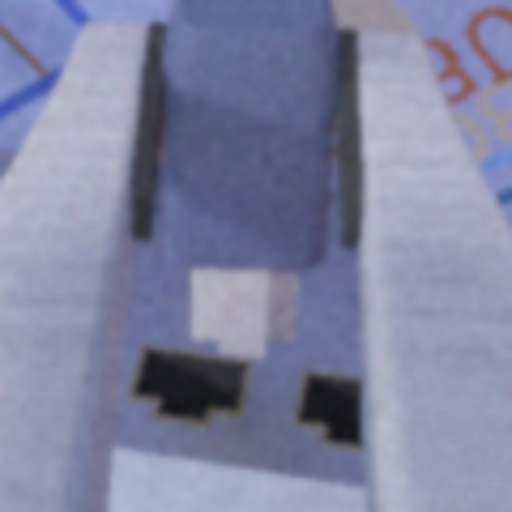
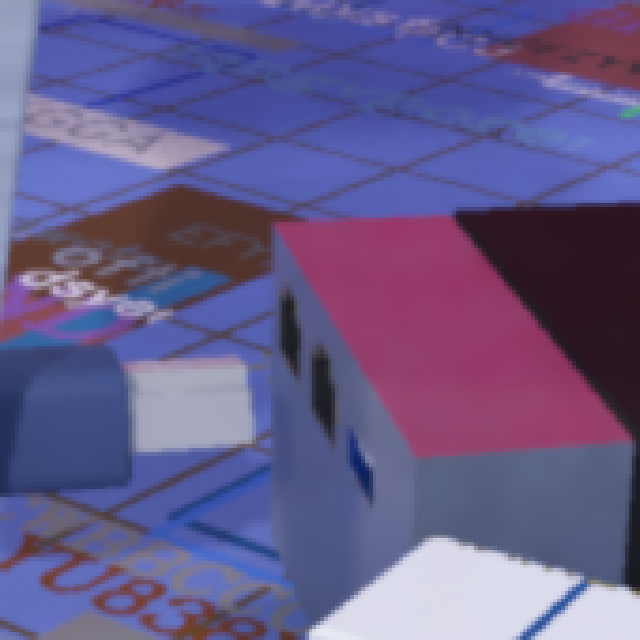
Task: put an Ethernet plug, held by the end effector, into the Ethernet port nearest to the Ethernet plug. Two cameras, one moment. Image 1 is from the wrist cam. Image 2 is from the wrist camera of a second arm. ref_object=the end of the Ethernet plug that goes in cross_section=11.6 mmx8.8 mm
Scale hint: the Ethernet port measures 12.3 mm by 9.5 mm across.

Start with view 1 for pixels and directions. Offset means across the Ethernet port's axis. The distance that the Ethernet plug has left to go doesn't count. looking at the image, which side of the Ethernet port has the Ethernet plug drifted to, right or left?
right
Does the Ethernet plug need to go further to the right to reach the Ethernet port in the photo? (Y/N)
N
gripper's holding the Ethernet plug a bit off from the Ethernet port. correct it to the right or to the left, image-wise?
to the left
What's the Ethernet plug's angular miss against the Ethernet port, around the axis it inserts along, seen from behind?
8 degrees counterclockwise
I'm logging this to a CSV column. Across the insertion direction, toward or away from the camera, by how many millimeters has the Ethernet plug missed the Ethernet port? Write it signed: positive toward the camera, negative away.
-2
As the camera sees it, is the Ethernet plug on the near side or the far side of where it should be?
the far side
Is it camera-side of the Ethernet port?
No.
